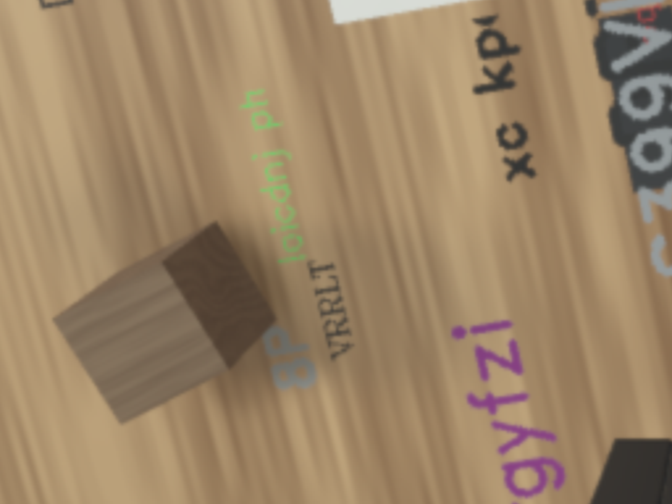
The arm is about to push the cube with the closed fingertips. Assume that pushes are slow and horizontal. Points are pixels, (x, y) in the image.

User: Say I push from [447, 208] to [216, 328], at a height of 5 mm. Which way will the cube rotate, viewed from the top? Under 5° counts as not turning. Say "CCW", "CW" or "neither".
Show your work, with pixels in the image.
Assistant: In the image, it goes mostly left.
The center of mass is at [170, 319]. Projected to the push's height, it's at [186, 305].
The push's line passes below the center of mass.
Pushing left, below the center of mass, turns it clockwise.
Answer: CW
